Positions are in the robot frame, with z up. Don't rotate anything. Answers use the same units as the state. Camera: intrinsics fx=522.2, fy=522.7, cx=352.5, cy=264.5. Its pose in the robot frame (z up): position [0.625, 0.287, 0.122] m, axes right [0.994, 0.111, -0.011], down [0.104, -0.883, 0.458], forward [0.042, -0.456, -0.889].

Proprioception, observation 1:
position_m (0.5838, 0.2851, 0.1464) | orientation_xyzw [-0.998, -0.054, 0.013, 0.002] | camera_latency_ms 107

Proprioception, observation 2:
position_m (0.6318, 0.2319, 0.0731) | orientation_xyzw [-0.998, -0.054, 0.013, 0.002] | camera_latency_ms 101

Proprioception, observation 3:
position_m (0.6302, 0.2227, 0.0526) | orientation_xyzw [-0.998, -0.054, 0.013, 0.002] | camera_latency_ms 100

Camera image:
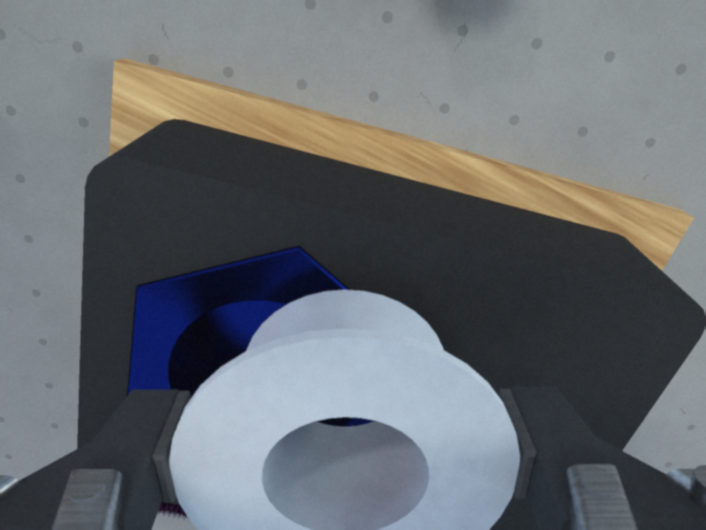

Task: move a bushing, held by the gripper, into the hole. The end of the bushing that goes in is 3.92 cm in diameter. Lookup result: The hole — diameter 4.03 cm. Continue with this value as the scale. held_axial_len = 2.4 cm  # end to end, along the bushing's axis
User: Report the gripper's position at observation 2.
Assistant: (0.6318, 0.2319, 0.0731)
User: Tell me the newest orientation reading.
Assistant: [-0.998, -0.054, 0.013, 0.002]
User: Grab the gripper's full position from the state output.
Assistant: (0.6302, 0.2227, 0.0526)
